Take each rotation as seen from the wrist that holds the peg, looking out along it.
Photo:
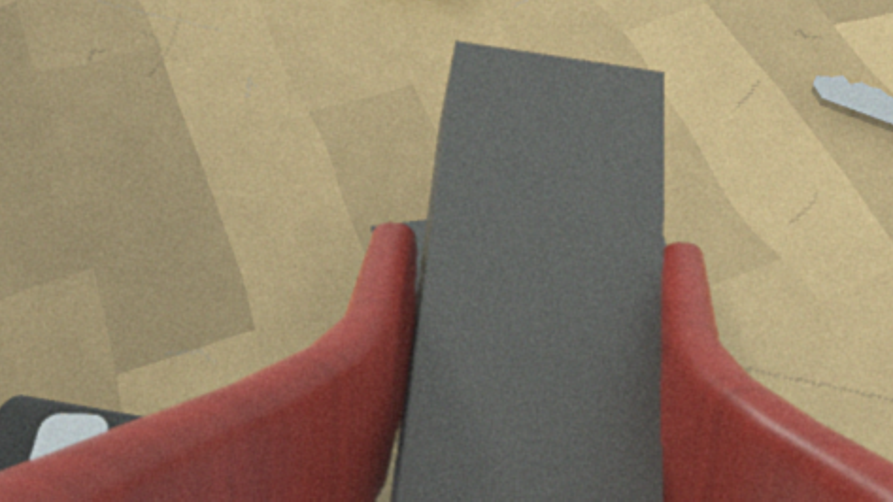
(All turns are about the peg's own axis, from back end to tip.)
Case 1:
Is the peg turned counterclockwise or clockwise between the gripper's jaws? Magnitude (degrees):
clockwise, 7°
